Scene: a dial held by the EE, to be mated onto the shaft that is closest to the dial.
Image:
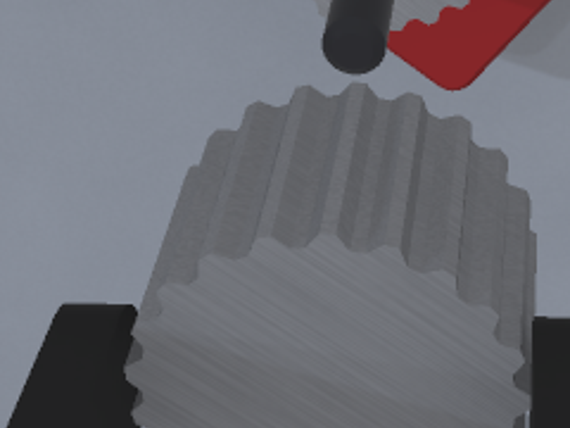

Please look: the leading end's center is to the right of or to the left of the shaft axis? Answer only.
Right

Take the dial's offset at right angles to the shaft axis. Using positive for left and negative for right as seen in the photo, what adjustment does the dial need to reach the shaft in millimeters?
+3.5 mm

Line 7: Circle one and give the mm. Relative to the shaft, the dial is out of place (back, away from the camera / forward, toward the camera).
Back, away from the camera, 2.6 mm

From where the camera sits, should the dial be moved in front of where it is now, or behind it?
in front

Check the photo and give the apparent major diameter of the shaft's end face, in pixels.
41 px

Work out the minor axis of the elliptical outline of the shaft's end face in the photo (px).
36 px

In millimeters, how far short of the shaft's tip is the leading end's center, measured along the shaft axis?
28.8 mm

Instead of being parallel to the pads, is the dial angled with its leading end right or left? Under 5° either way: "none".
none

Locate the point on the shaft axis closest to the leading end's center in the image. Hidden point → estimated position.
(322, 207)

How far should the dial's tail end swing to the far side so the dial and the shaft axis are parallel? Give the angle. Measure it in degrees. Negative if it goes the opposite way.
-2

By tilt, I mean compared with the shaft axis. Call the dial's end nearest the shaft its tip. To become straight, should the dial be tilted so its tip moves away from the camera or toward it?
It should be tilted so its tip moves away from the camera.

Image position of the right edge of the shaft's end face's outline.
(372, 55)

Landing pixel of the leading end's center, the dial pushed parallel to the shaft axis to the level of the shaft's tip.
(382, 79)

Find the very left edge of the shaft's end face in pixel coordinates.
(332, 48)

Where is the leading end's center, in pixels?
(357, 237)

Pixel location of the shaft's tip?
(352, 51)

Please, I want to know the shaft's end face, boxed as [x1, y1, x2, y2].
[332, 33, 373, 69]

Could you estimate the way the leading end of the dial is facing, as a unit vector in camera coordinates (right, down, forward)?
[0.06, -0.59, 0.80]
